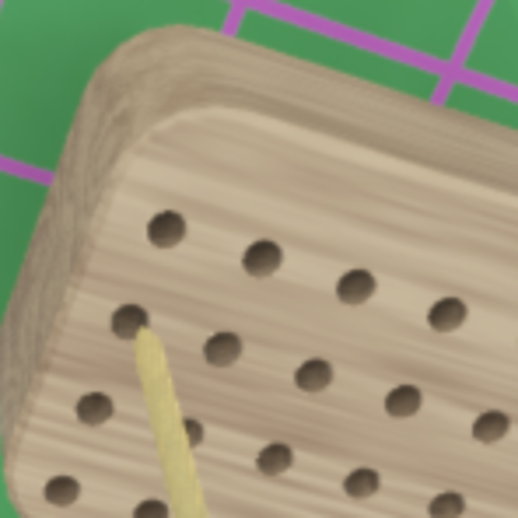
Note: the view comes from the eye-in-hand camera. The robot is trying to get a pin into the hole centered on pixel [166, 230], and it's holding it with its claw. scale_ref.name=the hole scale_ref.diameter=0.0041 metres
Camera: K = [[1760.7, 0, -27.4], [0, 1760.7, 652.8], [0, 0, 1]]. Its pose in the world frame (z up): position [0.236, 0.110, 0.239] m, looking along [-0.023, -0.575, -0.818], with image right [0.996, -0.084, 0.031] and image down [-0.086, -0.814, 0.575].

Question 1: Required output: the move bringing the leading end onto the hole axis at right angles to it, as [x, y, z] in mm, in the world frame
[4.4, 2.2, 0.0]

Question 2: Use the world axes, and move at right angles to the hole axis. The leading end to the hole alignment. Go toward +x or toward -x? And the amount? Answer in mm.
+x, 4 mm

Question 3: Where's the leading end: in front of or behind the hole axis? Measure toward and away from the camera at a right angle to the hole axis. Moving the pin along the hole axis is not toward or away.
behind

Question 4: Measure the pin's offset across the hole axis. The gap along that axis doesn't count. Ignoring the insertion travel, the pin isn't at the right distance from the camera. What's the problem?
It's too far from the camera.

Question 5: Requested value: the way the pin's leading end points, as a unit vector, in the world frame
[0.00, 0.00, -1.00]

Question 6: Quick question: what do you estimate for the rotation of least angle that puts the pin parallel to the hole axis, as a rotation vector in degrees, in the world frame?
[0, 0, 0]

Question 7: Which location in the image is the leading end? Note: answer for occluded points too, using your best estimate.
(142, 328)

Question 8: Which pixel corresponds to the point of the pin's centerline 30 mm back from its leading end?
(183, 486)

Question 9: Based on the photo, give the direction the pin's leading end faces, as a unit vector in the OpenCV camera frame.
[-0.03, -0.57, 0.82]

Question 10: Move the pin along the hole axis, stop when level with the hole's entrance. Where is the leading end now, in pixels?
(123, 254)

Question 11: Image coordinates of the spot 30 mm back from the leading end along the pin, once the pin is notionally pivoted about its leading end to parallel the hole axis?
(183, 486)
